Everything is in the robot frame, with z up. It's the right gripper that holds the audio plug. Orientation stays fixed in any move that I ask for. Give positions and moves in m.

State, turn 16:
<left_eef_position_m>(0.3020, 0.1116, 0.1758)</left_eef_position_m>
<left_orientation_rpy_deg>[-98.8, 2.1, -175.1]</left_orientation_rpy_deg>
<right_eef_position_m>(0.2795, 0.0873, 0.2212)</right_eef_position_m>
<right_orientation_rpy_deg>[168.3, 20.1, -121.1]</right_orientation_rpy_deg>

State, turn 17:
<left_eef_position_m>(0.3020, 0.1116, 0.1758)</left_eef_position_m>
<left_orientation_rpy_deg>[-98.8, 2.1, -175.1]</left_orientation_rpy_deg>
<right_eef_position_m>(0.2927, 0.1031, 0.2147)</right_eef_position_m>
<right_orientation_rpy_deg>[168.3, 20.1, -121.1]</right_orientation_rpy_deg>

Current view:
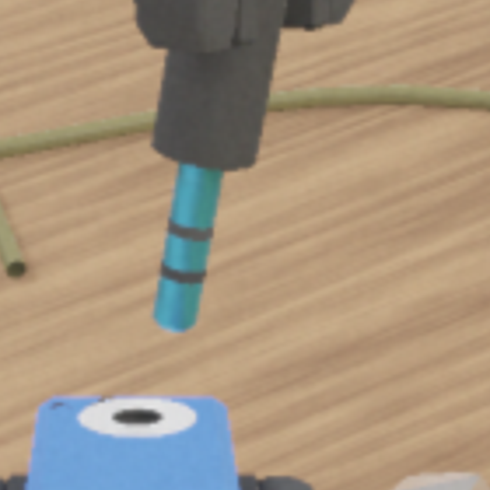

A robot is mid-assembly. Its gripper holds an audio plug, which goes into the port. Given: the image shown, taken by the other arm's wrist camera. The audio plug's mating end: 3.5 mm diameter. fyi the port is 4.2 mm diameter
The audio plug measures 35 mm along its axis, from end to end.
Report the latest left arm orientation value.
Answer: [-98.8, 2.1, -175.1]
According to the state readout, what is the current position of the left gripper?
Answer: (0.3020, 0.1116, 0.1758)
